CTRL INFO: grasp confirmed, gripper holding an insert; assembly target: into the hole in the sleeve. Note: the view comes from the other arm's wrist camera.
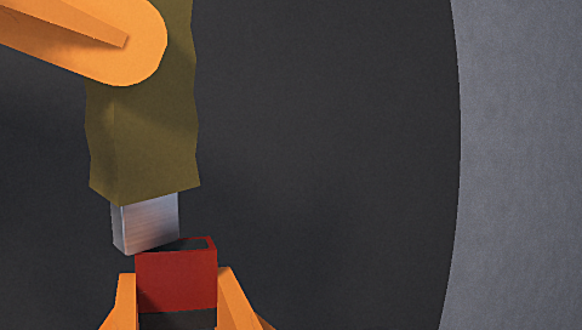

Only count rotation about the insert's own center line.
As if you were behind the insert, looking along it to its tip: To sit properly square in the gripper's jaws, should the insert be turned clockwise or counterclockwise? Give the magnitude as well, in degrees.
clockwise, 26 degrees
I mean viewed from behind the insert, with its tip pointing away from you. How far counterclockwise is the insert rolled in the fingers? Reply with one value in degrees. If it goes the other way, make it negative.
+26
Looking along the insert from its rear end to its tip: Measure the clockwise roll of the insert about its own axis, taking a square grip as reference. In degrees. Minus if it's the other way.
-26
